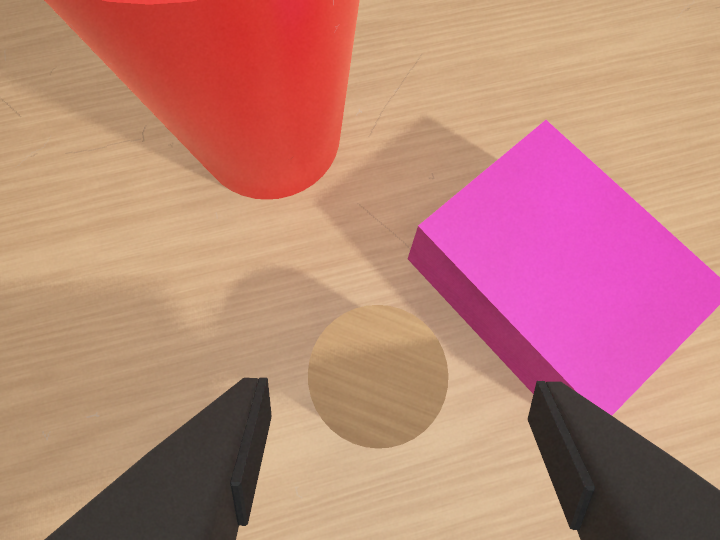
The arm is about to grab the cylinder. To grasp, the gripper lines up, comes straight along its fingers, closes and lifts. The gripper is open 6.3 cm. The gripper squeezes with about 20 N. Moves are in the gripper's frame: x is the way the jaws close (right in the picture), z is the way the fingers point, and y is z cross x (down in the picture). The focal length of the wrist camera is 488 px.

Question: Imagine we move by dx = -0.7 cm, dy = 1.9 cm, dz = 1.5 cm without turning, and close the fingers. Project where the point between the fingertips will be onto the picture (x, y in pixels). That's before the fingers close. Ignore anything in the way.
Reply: [369, 411]

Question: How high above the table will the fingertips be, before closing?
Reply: 2.4 cm

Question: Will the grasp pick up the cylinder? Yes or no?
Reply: Yes
